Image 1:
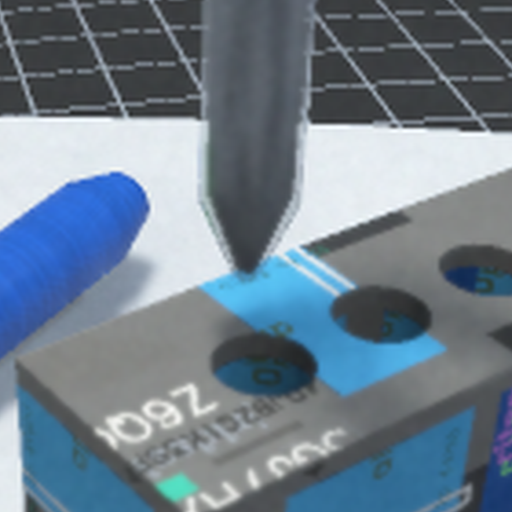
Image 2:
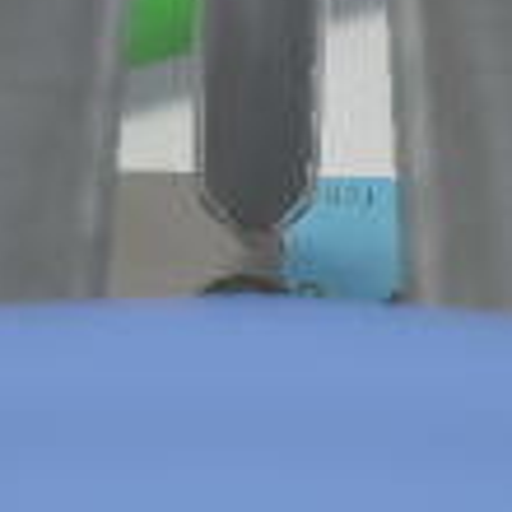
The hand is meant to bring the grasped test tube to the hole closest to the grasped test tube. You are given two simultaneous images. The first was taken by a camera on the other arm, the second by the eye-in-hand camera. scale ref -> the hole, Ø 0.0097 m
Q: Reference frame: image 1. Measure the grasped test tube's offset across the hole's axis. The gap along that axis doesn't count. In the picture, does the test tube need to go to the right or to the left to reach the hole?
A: It needs to go to the right.
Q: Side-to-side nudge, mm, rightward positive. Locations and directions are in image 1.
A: 2.0 mm
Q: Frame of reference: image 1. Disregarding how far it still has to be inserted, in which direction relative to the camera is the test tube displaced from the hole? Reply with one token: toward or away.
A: away
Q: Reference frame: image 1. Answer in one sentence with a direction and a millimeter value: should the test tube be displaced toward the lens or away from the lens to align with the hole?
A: It should be displaced 3.6 mm toward the lens.
